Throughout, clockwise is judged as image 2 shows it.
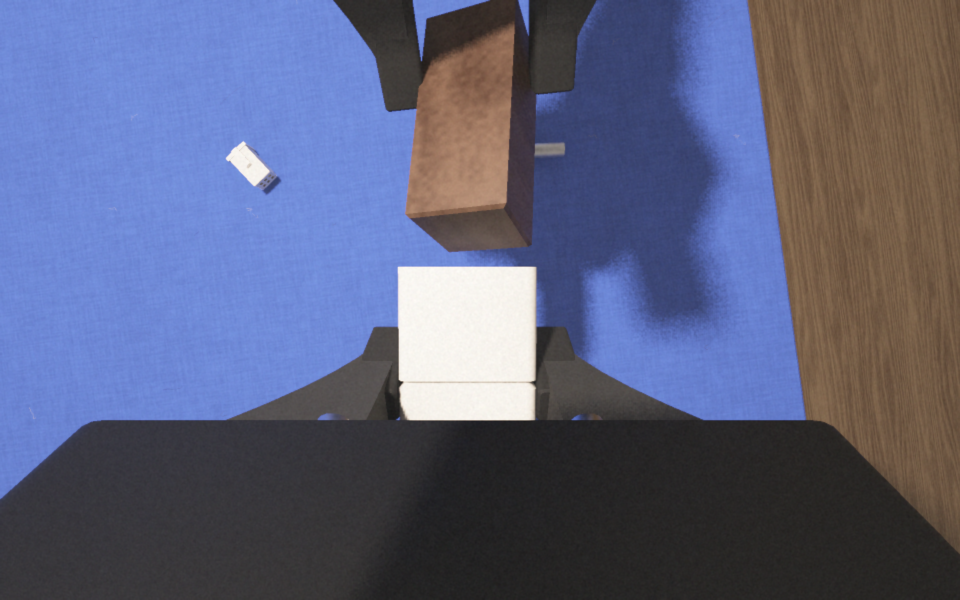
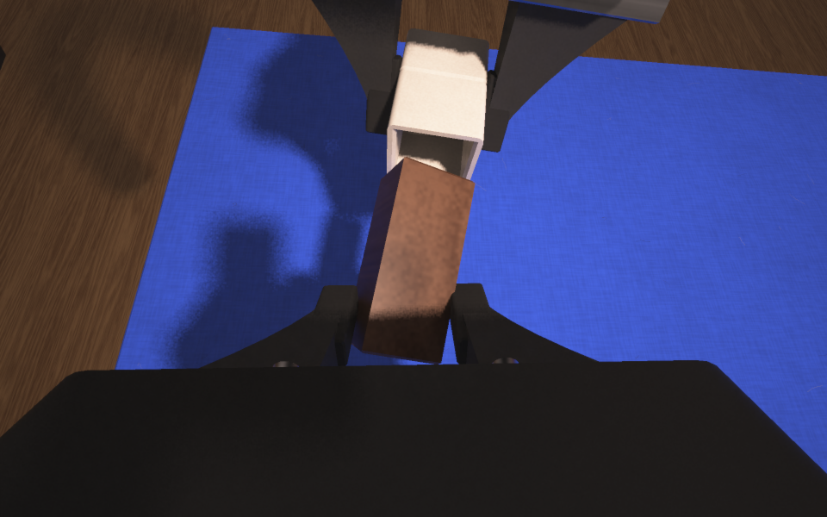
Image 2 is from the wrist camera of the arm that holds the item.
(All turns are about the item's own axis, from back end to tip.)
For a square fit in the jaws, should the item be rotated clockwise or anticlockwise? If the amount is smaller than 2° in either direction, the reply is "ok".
Anticlockwise
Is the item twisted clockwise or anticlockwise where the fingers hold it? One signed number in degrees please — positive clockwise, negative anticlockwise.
22
